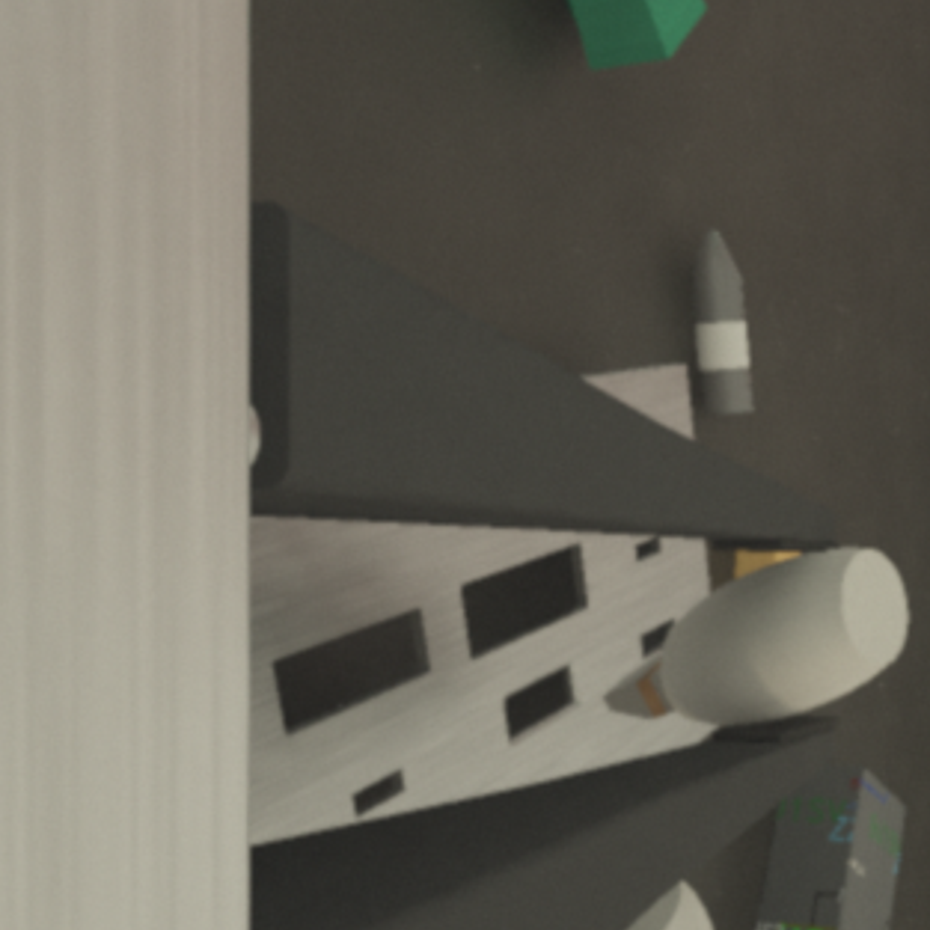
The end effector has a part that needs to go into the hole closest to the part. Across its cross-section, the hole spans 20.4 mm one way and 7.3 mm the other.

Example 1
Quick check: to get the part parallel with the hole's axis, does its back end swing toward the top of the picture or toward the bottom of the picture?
down

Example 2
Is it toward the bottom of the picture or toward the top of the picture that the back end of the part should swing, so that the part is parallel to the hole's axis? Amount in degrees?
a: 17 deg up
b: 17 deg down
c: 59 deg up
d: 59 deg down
b

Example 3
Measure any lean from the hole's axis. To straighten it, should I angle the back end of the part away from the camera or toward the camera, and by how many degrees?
Away from the camera, 7 degrees

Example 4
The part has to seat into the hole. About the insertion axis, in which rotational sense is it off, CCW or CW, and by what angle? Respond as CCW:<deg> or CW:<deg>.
CCW:7

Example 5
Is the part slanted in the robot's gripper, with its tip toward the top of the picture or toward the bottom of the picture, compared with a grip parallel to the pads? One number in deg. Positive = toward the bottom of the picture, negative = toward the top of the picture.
18

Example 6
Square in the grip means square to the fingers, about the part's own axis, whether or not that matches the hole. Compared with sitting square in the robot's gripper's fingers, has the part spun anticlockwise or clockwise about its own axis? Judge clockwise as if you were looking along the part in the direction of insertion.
anticlockwise

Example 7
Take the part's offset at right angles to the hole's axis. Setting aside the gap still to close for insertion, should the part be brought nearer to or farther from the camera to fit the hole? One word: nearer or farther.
farther

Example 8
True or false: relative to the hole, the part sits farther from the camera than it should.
False

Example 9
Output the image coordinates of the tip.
[617, 693]

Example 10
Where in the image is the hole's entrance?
[544, 701]

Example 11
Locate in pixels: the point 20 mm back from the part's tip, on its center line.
[716, 659]

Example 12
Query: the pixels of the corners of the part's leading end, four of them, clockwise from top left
[601, 696], [625, 676], [632, 690], [609, 711]

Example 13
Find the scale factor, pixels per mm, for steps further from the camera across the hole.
3.4

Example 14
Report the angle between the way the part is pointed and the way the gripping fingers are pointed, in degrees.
86

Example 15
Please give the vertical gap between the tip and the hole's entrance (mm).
16.9

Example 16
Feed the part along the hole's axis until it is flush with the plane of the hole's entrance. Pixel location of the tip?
[530, 690]

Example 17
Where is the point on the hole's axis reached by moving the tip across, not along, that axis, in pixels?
[630, 704]

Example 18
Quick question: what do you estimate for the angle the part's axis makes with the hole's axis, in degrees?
18
